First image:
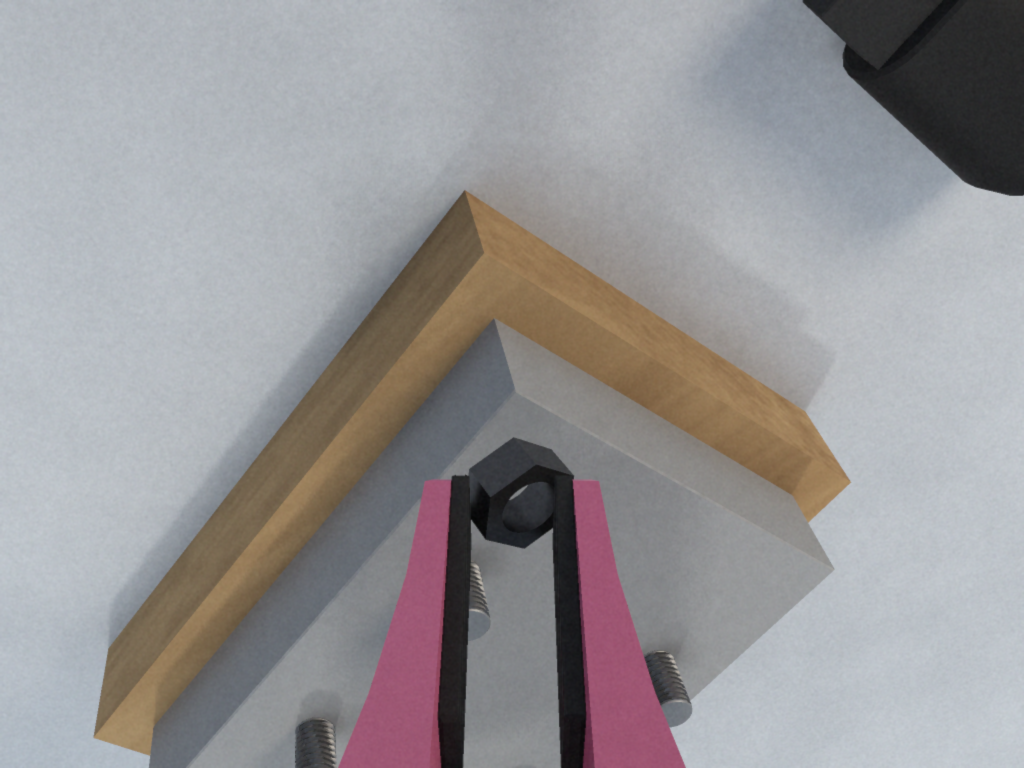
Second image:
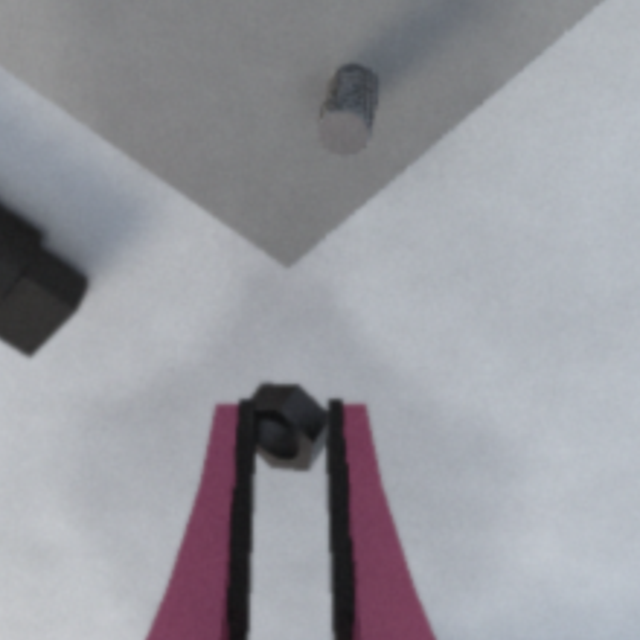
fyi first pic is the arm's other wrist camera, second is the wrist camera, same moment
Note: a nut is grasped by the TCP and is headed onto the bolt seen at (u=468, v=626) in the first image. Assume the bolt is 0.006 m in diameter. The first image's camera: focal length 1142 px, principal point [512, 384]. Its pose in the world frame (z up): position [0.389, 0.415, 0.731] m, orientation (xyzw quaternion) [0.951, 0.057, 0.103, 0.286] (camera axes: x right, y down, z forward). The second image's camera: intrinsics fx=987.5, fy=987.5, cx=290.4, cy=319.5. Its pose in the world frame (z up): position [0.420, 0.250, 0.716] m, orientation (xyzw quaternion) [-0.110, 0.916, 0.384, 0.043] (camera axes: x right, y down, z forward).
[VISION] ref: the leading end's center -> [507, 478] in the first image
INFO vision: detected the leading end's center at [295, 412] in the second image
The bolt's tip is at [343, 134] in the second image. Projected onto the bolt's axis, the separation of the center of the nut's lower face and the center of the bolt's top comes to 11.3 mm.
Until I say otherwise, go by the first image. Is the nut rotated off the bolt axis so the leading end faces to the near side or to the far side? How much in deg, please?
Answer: 5 degrees to the near side
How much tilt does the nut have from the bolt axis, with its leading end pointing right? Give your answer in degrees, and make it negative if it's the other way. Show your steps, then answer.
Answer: Leading end at [507, 478]
10 mm back along its center line: [553, 537]
If it were straight, that would be at [523, 542]
The difference has a component of 31.2 px right
At about 10.21 px/mm, that's 31.2 / 10.21 = 3.1 mm
Its rear end leans asin(3.1 / 10) = 18° that way, so its leading end points left
So: -18
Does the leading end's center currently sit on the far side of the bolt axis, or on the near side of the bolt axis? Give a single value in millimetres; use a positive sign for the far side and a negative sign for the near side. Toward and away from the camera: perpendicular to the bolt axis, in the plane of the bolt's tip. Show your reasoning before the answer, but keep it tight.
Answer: The first image: leading end at [507, 478], bolt at [468, 626]
The second image: leading end at [295, 412], bolt at [343, 134]
Let g be the gap along the axis, d the offset away from the first image's camera, and s the offset to the right in the first image
s ≈ 7.9 mm
In the first image it looks -14.1 mm out along the axis: 0.73 g + 0.69 d - 0.02 s = -14.1
In the second image it looks 33.8 mm out along the axis: 0.57 g - 0.79 d + 0.24 s = 33.8
Solving: g = 11.3 mm, d = -32.2 mm
So: -32.2
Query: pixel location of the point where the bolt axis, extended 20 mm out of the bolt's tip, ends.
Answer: [491, 753]
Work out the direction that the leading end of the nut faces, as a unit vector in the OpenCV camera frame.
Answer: [-0.46, -0.53, 0.71]
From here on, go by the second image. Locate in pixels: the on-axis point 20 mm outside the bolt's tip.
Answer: [315, 256]
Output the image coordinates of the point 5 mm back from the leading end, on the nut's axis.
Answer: [275, 440]
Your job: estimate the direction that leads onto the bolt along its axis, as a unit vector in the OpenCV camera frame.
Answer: [0.16, -0.69, 0.70]
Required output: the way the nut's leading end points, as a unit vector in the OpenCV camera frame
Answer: [0.46, -0.60, 0.65]
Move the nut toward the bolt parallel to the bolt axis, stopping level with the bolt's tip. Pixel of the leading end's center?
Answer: [309, 345]
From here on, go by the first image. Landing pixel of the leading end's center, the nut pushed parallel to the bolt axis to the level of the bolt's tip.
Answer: [490, 415]
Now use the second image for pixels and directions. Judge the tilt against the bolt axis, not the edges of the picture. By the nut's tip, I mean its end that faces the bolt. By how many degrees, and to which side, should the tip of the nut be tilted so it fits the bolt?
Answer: 18° to the left
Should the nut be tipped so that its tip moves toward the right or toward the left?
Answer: Its tip should move toward the left.
